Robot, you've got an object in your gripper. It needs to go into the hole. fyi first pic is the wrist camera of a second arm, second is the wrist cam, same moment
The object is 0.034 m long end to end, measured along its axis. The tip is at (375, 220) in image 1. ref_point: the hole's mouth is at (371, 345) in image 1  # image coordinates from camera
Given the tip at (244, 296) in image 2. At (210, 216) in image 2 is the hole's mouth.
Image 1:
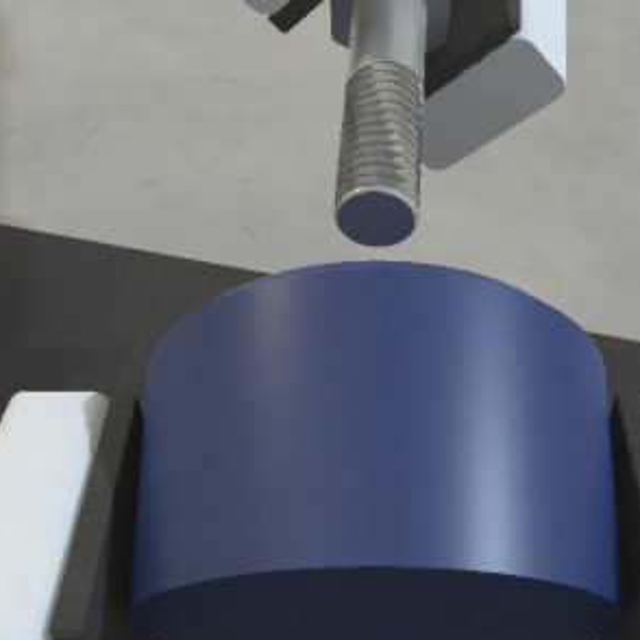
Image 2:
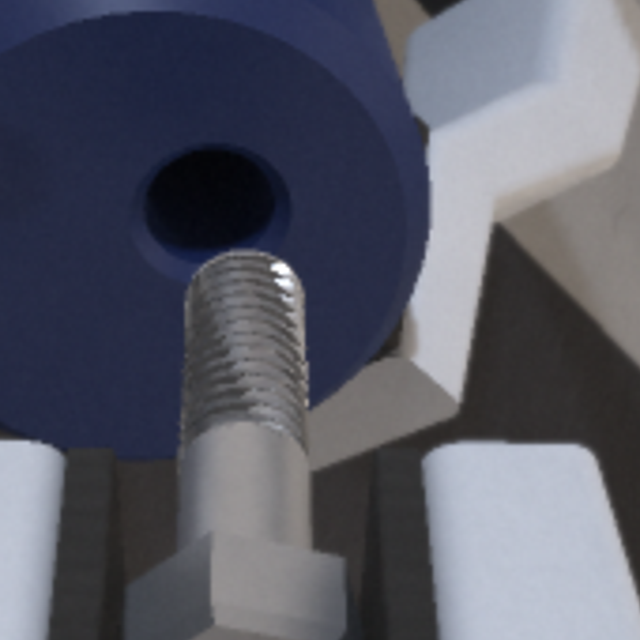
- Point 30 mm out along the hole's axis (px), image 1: (371, 79)
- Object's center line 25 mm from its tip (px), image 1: (388, 33)
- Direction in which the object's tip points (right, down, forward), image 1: [-0.05, 0.91, -0.41]
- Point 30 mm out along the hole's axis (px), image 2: (260, 500)
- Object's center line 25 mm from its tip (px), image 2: (244, 575)
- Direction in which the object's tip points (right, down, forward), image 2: [-0.01, -0.78, 0.63]
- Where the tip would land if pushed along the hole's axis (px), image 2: (225, 196)
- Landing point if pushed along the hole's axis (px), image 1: (375, 335)
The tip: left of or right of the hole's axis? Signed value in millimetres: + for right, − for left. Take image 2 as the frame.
1.3
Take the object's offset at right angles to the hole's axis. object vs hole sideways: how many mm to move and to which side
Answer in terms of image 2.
1.3 mm, left
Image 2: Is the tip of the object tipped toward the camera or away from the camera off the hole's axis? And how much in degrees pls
Toward, 1°
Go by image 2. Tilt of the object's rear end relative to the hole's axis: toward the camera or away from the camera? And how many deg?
Away, 1°
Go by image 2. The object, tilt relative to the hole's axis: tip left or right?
Right
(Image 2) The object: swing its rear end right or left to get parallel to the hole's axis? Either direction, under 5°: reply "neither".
Right
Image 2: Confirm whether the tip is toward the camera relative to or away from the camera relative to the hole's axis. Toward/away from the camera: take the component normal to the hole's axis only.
Toward
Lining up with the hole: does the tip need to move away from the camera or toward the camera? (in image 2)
Away
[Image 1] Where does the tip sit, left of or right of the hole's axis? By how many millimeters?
Right, 0.4 mm
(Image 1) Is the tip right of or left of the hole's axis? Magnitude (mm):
Right, 0.4 mm
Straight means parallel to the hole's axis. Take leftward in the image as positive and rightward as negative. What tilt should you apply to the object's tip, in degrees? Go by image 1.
-3°
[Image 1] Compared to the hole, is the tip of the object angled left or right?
Left.
